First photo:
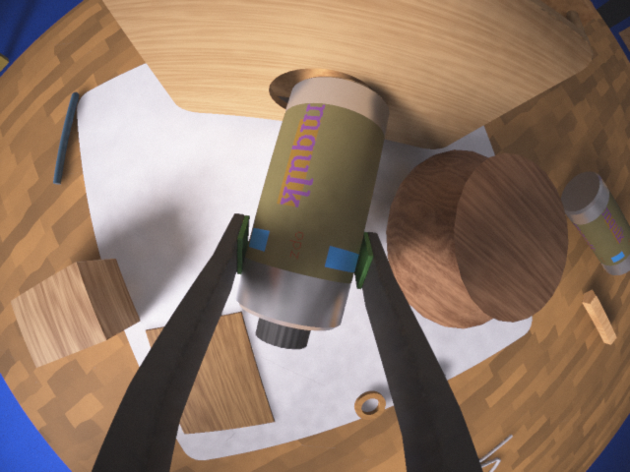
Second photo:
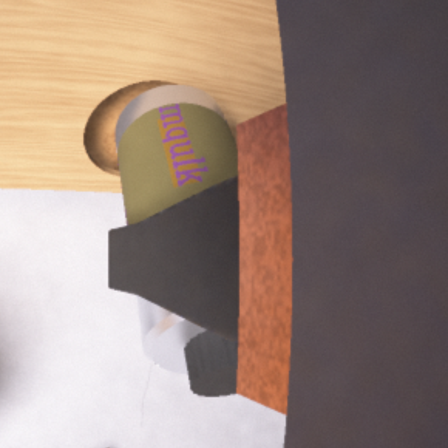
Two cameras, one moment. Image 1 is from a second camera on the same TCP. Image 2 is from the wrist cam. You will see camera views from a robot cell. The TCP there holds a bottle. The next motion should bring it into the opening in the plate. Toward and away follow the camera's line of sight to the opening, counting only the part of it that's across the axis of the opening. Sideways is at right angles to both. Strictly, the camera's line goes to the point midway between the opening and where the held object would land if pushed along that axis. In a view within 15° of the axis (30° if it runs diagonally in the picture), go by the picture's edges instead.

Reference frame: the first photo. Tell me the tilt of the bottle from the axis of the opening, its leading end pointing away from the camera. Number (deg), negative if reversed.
1

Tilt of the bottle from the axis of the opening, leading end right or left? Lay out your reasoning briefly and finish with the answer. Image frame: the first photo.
Leading end at (340, 101)
50 mm back along its center line: (315, 201)
If it were straight, that would be at (328, 204)
The difference has a component of 12.8 px left
At about 2.3 px/mm, that's 12.8 / 2.3 = 5.6 mm
Its tail end leans asin(5.6 / 50) = 6° that way, so its leading end points right
Answer: Right

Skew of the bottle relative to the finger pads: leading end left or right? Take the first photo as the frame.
Right

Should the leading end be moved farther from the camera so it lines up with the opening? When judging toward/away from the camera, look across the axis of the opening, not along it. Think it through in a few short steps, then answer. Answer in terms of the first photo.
The first photo: leading end at (340, 101), opening at (323, 98)
The second photo: leading end at (169, 128), opening at (145, 132)
Let g be the gap along the axis, d the offset away from the first photo's camera, and s the offset to the right in the first photo
s ≈ 8.7 mm
In the first photo it looks 0.5 mm out along the axis: 0.88 g + 0.47 d - 0.01 s = 0.5
In the second photo it looks 10.2 mm across the axis (right is positive): -0.46 d + 0.89 s = 10.2
Solving: g = 3.5 mm, d = -5.3 mm
Answer: Yes

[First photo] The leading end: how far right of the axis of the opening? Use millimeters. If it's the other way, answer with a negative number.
8.7
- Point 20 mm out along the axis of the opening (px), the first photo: (317, 134)
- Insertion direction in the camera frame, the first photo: [0.13, -0.99, 0.02]
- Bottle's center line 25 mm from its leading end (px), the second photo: (180, 167)
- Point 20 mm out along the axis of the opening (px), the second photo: (157, 164)
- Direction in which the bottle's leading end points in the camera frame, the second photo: [-0.09, -0.79, 0.60]
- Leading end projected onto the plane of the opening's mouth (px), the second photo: (167, 123)
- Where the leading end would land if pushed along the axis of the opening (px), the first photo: (341, 95)

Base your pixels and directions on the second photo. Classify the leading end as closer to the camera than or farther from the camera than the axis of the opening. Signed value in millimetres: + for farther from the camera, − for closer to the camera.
-0.4

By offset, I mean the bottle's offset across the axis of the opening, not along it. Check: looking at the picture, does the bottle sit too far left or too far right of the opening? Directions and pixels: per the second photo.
Too far right
